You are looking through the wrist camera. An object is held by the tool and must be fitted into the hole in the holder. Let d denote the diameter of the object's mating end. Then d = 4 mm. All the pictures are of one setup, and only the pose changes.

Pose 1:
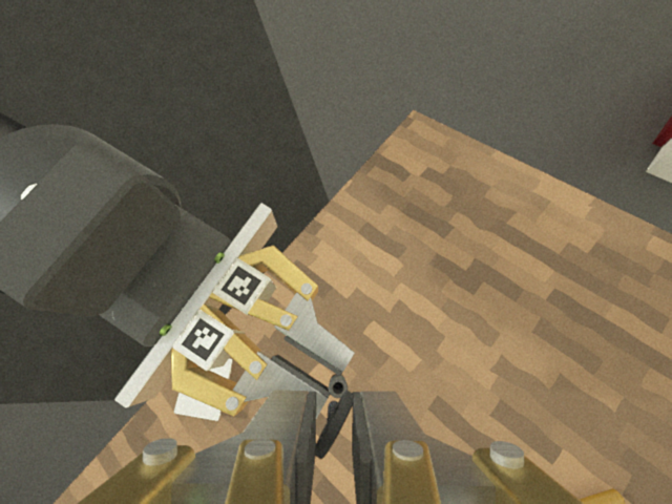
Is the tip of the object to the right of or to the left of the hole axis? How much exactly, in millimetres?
Left, 1.5 mm

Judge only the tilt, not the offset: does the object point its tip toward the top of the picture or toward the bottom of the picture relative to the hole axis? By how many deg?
Down, 1°

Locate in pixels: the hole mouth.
(338,388)

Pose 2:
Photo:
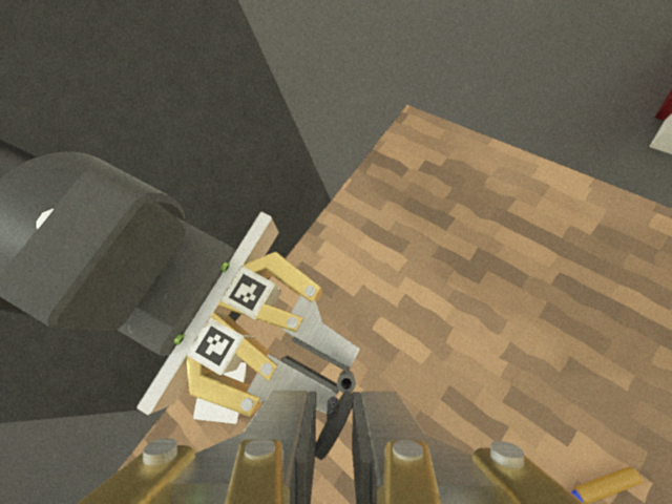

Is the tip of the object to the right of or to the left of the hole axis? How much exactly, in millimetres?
Left, 4.1 mm

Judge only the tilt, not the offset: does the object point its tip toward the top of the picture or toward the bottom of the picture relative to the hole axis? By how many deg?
Up, 1°

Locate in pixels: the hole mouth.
(346,383)

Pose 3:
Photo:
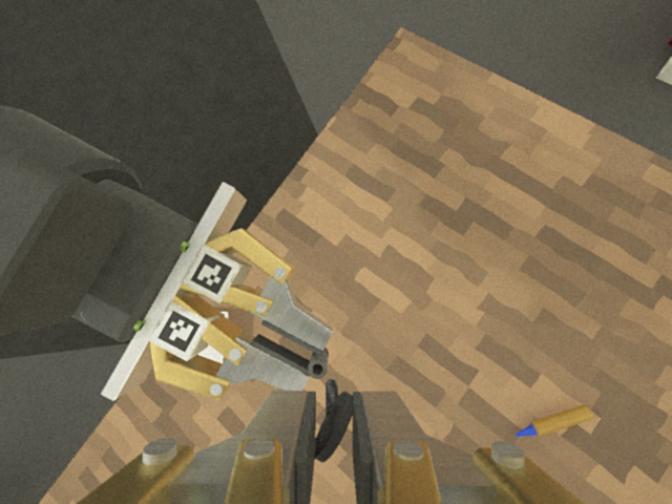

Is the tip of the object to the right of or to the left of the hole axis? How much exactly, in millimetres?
Right, 5.5 mm

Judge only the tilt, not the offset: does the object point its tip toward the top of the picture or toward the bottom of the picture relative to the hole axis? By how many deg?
0°

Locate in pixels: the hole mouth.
(317,369)

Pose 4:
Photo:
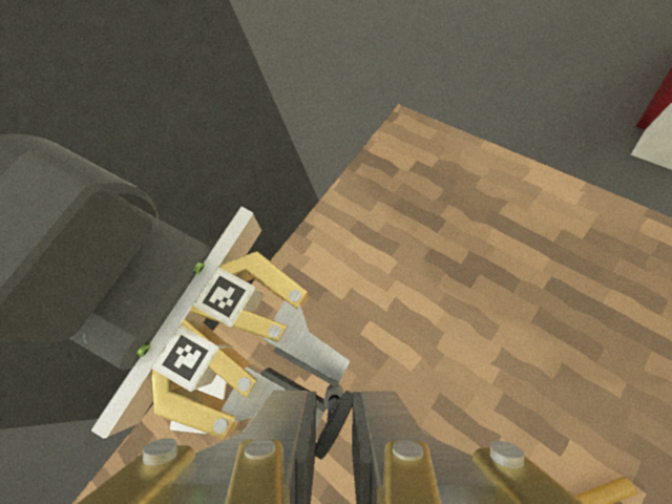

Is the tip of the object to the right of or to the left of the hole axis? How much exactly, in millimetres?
0.0 mm

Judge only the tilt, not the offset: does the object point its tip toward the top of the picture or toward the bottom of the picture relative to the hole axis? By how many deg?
0°

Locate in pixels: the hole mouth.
(334,401)

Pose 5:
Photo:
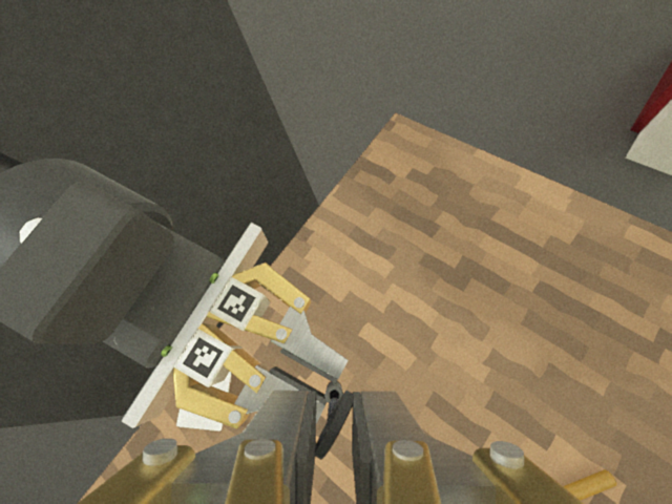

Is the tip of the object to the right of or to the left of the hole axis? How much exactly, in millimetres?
0.0 mm

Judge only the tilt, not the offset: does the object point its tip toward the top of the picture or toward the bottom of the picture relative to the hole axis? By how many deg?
0°

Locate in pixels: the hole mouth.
(334,395)

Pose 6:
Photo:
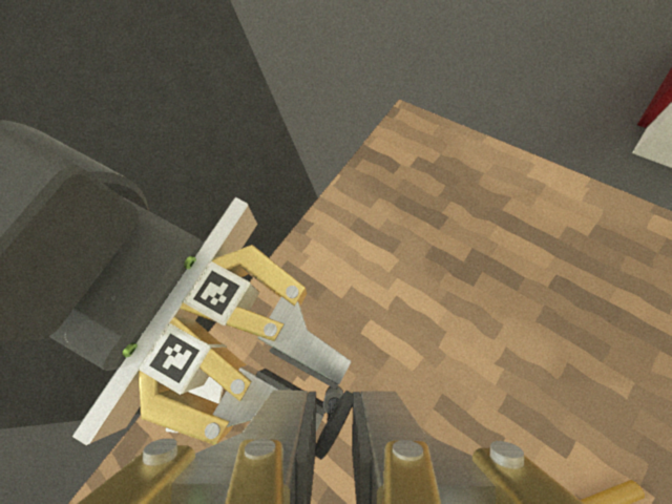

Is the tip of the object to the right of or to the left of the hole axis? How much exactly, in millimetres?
0.0 mm

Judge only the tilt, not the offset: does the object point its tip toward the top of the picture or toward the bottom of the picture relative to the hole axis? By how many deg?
0°

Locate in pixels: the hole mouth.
(334,404)
